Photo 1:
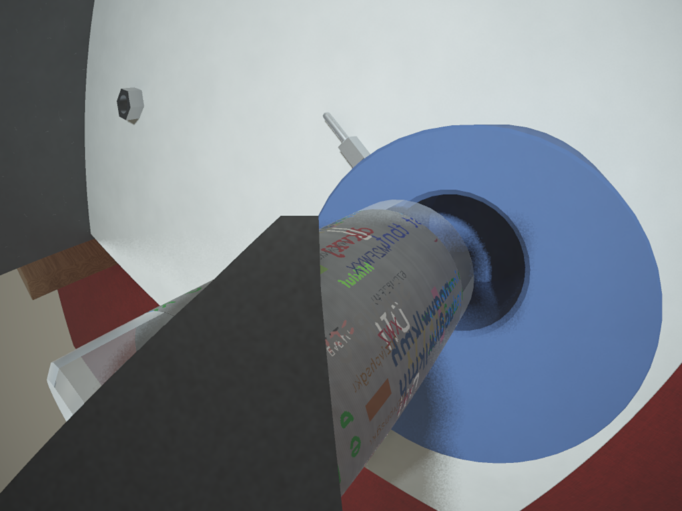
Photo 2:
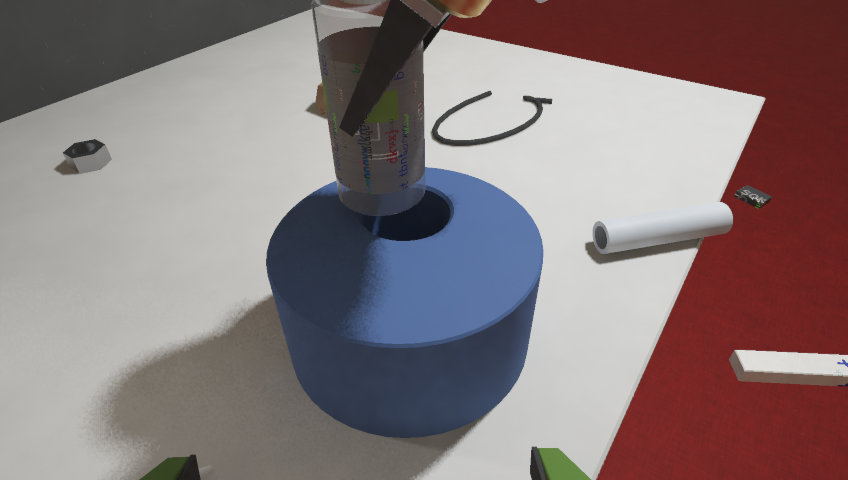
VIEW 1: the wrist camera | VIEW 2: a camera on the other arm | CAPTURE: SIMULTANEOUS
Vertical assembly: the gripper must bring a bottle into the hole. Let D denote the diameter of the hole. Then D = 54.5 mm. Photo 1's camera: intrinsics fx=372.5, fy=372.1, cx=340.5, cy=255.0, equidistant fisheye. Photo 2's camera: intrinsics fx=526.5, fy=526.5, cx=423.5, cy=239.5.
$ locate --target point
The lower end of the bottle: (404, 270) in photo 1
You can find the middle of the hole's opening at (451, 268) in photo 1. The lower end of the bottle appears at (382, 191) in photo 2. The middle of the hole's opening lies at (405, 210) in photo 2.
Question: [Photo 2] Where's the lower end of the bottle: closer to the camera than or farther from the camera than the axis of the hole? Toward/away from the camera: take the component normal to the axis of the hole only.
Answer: Farther
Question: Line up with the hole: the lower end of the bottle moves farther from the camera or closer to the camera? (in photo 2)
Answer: Closer
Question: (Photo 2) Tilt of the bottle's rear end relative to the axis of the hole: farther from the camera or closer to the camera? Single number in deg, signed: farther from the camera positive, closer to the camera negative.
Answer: 0
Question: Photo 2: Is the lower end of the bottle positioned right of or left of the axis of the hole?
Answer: Left
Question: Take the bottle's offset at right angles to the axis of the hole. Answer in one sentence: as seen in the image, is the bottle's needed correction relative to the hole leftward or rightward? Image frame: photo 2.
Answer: Its needed correction is rightward.
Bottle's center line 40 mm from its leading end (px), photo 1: (345, 322)
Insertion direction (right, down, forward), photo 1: [0.53, -0.32, 0.78]
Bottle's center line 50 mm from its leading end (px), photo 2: (376, 114)
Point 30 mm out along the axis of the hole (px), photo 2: (403, 167)
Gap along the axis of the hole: 10 mm
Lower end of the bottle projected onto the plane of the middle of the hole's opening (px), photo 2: (383, 205)
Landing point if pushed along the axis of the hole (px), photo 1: (415, 260)
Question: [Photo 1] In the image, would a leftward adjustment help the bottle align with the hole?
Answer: No
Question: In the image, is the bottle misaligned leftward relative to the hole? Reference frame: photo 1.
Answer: Yes
